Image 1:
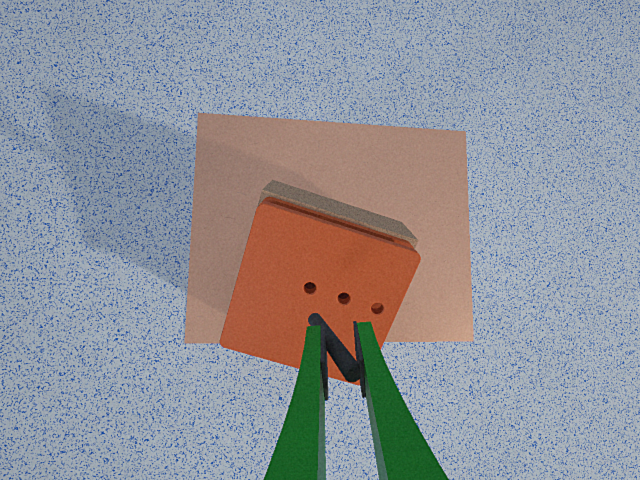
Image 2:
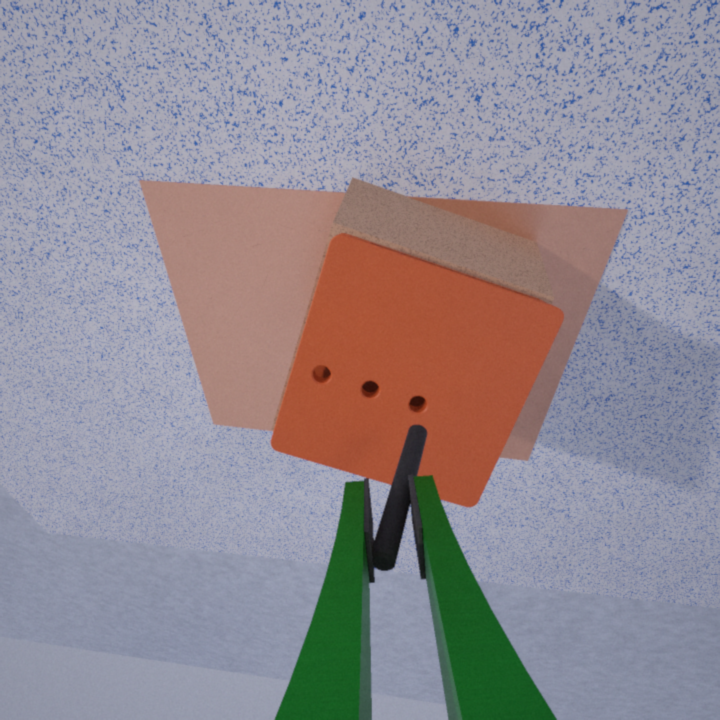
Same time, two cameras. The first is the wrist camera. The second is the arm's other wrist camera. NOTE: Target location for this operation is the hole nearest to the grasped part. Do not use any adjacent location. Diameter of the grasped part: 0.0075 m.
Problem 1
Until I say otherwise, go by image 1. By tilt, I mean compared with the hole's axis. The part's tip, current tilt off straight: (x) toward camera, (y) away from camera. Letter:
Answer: y
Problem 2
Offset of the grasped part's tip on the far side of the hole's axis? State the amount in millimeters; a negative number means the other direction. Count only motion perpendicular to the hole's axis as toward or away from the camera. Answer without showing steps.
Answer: 2.4
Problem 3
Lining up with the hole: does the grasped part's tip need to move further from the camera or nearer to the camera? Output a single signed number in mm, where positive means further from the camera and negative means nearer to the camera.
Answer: -2.4
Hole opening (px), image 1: (309, 288)
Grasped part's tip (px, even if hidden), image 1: (314, 318)
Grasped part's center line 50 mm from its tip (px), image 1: (343, 360)
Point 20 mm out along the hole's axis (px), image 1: (308, 303)
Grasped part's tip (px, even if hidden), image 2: (418, 430)
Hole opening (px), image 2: (418, 404)
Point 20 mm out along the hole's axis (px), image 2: (423, 423)
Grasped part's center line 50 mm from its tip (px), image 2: (390, 531)
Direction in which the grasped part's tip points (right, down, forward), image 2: [0.27, -0.46, 0.85]
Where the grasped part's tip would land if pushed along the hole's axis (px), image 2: (410, 399)
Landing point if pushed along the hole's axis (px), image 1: (315, 292)
